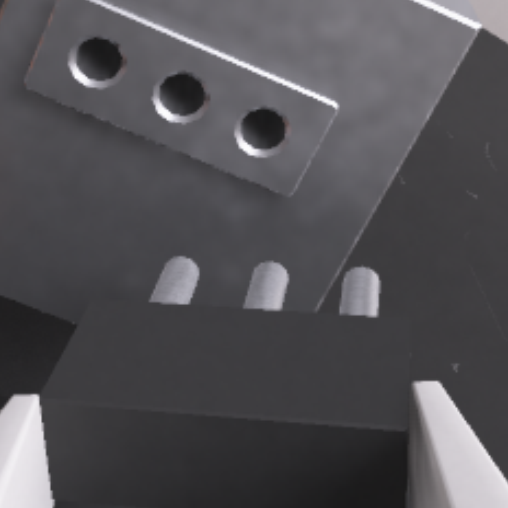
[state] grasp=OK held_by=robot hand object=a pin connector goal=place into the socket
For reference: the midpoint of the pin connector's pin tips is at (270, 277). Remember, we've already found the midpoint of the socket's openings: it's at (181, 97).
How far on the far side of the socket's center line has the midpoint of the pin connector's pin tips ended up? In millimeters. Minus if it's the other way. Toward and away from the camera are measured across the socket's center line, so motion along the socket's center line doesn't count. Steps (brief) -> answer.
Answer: Leading end at (270, 277), socket at (181, 97)
Gap along the axis ≈ 9.5 mm
Pushed straight in, it lands at (271, 238)
Its miss has a component of 130.4 px away from the camera
Scale that way ≈ 6.46 px/mm
Offset = 130.4 / 6.46 = 20.2 mm
Final answer: 20.2

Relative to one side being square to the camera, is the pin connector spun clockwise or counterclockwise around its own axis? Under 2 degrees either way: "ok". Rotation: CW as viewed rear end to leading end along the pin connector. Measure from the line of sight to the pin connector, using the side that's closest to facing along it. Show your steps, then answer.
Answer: Across its leading end, its midline runs from (166, 270) to (378, 283)
Square to the camera, that would run from (167, 248) to (374, 306)
So it's rolled about 14° counterclockwise
Final answer: Counterclockwise

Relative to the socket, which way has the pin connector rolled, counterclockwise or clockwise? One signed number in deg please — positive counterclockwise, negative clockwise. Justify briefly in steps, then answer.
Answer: Across its leading end, its midline runs from (166, 270) to (378, 283)
Matched to the socket, that would run from (174, 229) to (366, 324)
So it's rolled about 27° counterclockwise
Final answer: 27
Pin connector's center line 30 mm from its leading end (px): (228, 436)
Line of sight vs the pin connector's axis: 34 degrees
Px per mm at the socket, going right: 7.5
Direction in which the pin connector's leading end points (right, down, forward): [0.15, -0.33, 0.93]
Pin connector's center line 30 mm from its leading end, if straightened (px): (267, 444)
